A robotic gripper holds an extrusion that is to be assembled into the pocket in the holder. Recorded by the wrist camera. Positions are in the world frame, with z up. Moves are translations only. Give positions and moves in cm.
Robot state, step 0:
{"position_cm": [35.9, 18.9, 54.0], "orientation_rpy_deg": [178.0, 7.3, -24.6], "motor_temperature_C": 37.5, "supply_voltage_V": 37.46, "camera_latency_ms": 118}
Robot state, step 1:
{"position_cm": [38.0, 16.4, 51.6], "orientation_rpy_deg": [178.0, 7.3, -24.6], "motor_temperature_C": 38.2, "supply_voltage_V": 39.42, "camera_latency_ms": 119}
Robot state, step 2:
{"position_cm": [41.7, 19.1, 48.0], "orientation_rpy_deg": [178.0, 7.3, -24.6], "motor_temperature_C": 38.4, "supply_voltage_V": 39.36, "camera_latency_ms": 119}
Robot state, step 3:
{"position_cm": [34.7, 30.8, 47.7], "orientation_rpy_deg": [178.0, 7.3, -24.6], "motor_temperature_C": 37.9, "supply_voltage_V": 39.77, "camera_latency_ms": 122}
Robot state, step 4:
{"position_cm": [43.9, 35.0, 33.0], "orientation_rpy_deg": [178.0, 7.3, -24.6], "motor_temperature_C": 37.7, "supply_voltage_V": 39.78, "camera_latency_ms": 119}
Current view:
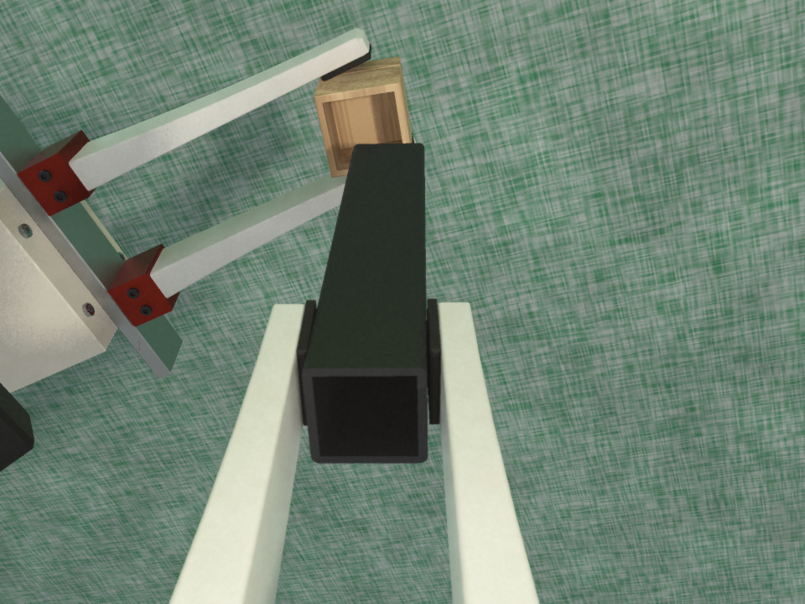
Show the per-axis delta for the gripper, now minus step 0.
[8.0, 16.1, -21.0]
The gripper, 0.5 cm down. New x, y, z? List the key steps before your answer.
Now at [43.9, 35.0, 33.0]
Move by [0.0, 0.0, -0.5]
x: 43.9 + 0.0 = 43.9
y: 35.0 + 0.0 = 35.0
z: 33.0 - 0.5 = 32.5
Answer: [43.9, 35.0, 32.5]
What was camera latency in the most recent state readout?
119 ms
